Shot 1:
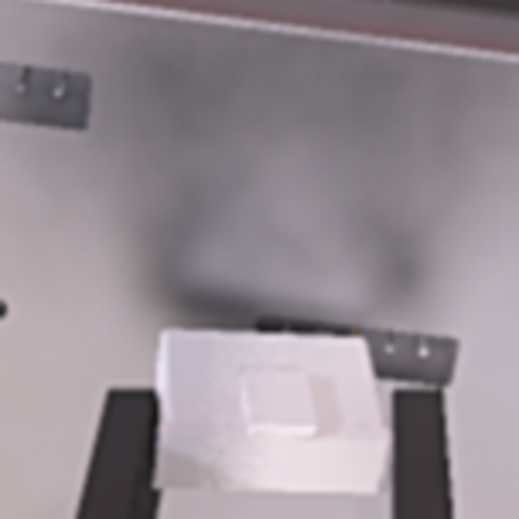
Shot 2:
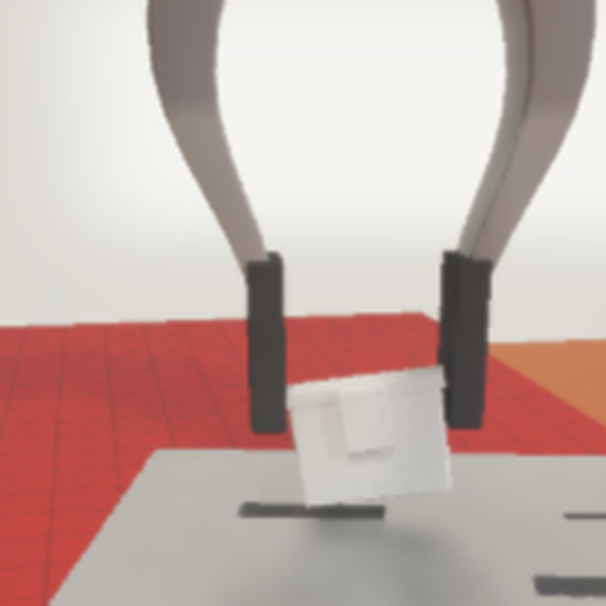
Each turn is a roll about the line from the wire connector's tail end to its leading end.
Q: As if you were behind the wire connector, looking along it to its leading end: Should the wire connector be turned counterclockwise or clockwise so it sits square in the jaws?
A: counterclockwise
